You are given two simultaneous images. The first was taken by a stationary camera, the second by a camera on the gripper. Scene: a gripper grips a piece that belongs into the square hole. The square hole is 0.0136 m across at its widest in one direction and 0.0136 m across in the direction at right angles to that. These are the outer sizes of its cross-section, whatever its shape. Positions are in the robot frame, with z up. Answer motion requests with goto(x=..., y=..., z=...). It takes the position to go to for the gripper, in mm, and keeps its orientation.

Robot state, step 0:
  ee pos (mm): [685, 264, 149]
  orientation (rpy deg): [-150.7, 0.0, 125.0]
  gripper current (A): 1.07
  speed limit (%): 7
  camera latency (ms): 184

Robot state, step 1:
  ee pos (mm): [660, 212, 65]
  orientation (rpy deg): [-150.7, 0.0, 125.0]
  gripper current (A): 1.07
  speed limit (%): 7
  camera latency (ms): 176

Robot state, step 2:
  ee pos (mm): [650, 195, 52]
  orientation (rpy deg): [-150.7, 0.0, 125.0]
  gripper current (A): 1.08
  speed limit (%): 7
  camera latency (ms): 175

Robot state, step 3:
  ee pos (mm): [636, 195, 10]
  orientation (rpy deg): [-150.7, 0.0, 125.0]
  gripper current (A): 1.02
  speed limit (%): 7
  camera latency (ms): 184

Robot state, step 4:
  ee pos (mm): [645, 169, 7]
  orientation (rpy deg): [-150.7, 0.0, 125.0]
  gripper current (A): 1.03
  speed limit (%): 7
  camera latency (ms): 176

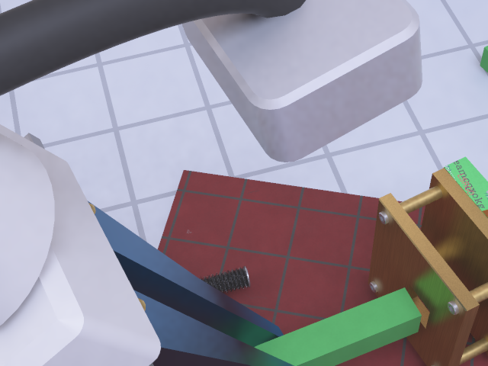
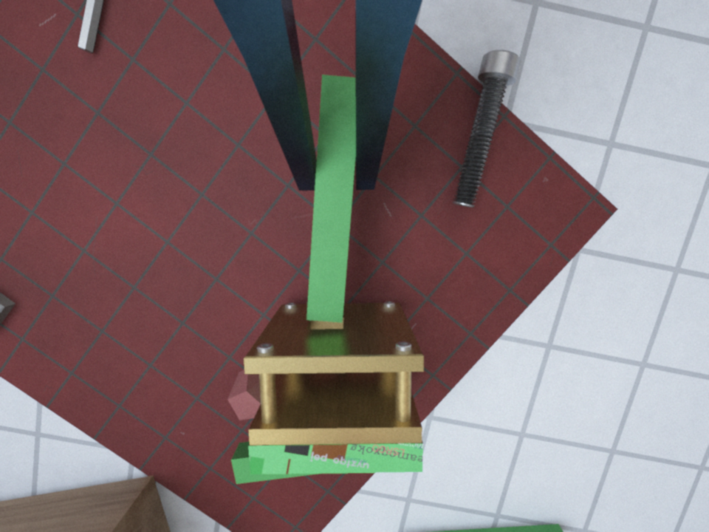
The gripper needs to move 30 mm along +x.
goto(x=675, y=169, z=7)

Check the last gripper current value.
1.03 A
